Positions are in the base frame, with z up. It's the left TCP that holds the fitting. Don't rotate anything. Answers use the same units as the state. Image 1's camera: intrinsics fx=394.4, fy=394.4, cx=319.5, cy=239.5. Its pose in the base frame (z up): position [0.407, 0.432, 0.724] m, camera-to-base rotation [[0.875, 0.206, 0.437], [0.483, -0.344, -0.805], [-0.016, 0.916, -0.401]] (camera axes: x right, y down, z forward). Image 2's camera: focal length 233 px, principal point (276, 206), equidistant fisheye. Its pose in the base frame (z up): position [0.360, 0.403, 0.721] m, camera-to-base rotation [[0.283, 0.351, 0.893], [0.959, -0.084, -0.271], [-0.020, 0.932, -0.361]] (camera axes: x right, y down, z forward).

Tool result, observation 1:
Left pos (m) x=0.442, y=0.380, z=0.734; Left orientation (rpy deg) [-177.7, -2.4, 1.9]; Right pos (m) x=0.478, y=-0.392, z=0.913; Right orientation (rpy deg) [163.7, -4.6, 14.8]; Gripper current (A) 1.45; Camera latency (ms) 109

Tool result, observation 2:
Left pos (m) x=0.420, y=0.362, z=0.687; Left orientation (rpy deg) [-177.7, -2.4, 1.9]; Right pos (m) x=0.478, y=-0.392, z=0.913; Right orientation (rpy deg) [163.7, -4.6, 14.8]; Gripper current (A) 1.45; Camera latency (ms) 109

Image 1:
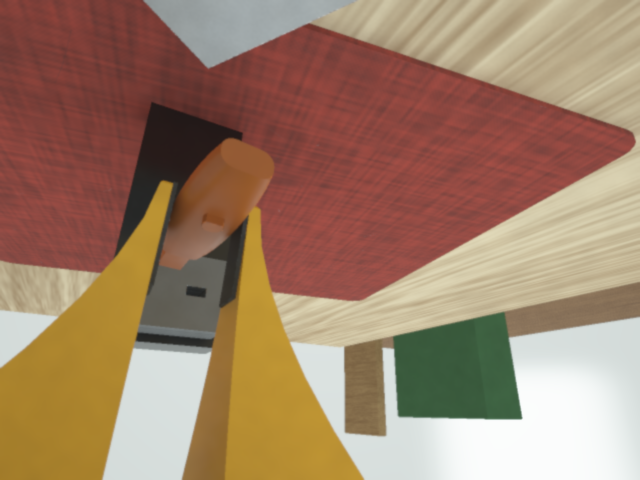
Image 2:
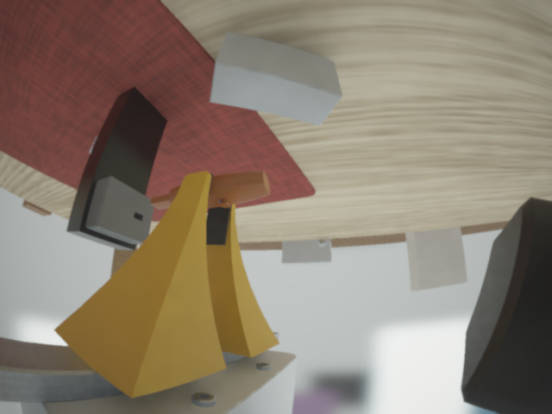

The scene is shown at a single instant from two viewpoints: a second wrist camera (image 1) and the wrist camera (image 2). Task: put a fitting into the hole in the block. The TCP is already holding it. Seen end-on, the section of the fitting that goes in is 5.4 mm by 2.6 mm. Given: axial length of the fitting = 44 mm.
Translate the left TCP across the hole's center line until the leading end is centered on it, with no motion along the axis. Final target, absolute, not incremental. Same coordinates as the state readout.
x=0.431, y=0.362, z=0.687
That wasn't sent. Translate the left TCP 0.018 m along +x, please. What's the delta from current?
x=0.018, y=0.000, z=0.000
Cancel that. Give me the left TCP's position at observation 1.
x=0.442, y=0.380, z=0.734
